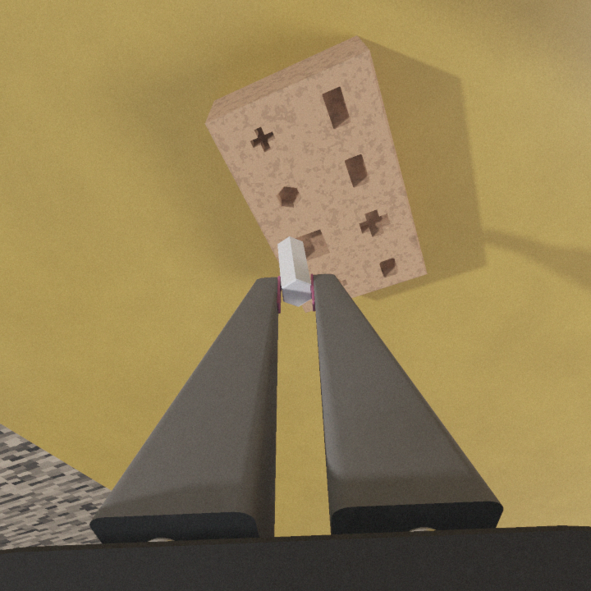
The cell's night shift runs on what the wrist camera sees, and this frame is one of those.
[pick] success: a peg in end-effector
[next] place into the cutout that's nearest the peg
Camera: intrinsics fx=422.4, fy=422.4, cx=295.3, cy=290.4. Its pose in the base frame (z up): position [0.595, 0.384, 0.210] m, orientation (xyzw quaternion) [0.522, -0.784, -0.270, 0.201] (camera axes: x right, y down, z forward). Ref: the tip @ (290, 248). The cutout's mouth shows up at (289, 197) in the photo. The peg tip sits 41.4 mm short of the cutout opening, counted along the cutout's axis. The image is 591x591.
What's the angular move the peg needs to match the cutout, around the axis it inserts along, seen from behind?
18 degrees counterclockwise
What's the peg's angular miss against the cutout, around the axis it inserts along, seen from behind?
18 degrees clockwise
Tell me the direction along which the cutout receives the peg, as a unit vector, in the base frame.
[0.00, 0.00, -1.00]
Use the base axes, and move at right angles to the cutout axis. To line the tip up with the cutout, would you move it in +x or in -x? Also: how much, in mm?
-x, 0.7 mm
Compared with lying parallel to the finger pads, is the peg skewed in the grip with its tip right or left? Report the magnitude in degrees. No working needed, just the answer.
Left, 4 degrees
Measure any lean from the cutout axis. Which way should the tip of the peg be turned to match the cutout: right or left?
Right
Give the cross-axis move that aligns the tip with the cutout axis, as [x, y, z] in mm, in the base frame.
[-0.7, 0.0, 0.0]
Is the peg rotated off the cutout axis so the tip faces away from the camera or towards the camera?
Away
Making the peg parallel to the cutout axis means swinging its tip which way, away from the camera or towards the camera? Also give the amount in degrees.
Towards, 6 degrees
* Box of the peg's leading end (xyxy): [278, 237, 302, 259]
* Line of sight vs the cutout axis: 27 degrees
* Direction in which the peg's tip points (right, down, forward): [-0.08, -0.55, 0.83]
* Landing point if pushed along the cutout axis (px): (288, 196)
